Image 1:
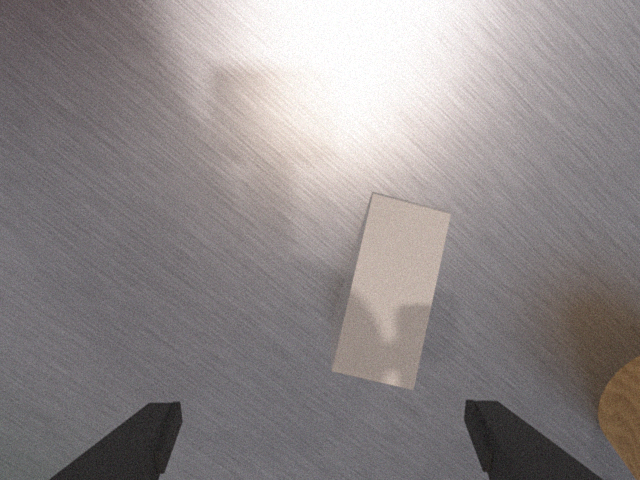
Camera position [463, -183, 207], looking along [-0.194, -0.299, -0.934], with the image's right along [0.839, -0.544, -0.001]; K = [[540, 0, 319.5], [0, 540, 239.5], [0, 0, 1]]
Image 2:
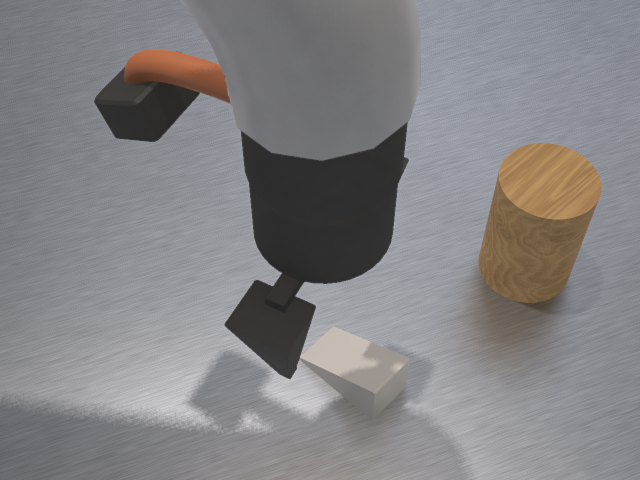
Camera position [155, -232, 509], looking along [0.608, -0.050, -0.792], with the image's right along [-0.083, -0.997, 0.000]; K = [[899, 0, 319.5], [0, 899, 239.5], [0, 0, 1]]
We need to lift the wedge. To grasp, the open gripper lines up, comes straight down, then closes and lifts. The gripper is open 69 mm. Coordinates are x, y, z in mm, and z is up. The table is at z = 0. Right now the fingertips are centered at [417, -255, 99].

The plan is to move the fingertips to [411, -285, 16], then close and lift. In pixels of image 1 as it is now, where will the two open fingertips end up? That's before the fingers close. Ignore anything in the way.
[265, 335] and [435, 334]

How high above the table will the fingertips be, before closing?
16 mm

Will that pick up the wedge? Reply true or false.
true

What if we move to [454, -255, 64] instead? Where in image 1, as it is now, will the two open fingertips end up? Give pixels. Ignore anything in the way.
[309, 275] and [547, 274]

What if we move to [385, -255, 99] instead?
[83, 466] and [353, 464]

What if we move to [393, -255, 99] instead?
[107, 452] and [379, 451]

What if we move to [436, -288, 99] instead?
[321, 467] and [591, 465]

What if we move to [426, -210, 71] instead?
[128, 209] and [389, 208]

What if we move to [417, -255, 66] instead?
[208, 340] and [437, 338]

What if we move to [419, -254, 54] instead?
[217, 314] and [432, 313]
